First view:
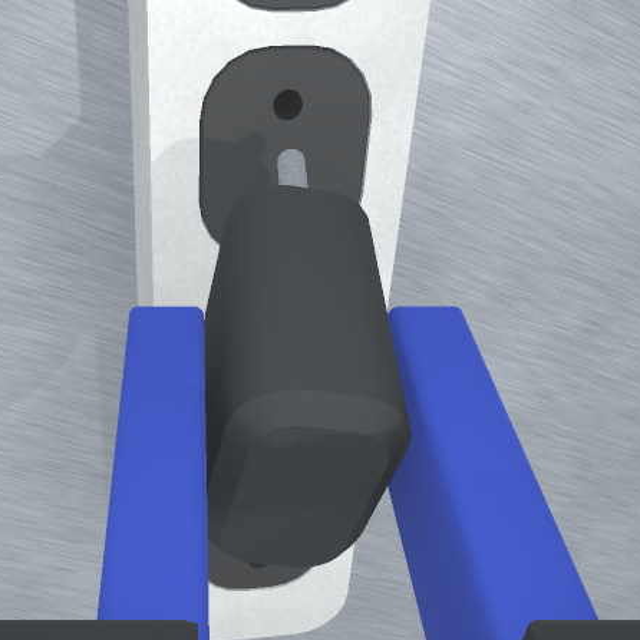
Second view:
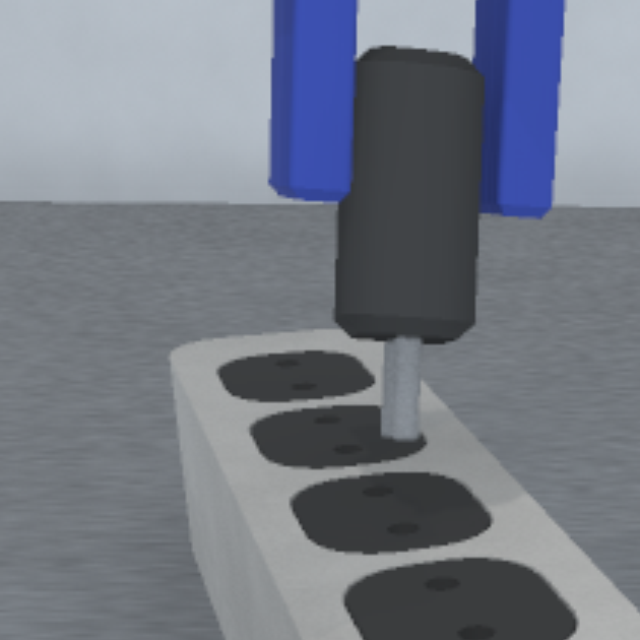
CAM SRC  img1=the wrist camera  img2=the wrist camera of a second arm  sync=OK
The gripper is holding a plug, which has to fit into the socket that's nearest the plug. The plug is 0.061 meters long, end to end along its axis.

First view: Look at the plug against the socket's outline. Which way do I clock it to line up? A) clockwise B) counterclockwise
B

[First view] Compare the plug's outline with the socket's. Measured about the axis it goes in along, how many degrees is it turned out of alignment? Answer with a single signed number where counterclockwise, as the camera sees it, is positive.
-8 degrees

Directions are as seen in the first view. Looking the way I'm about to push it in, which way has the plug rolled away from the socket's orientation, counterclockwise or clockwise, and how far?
Clockwise, 8°.

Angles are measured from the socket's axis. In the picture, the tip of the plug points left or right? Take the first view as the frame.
right

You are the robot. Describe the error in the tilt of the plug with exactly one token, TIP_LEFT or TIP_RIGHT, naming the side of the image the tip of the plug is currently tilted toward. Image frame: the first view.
TIP_RIGHT

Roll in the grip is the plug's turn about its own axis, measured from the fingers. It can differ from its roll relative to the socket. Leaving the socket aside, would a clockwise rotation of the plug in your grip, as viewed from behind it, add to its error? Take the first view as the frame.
Yes

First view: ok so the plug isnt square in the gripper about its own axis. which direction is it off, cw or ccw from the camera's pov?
cw

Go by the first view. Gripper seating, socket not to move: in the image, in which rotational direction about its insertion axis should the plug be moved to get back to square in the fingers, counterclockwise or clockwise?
Counterclockwise

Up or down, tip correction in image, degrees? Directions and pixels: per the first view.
Down 15°

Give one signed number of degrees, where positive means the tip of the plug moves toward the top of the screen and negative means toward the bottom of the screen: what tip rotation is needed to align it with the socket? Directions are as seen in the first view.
-15

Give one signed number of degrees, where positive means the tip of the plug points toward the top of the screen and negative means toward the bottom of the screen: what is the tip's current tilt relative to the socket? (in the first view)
15

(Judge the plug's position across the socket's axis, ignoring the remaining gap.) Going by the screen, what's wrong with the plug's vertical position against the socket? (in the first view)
It's low

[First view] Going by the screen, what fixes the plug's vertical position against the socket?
Bring it higher

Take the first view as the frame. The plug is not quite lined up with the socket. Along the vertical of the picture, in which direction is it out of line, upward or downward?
Downward

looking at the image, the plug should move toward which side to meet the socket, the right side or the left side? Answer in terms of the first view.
the right side
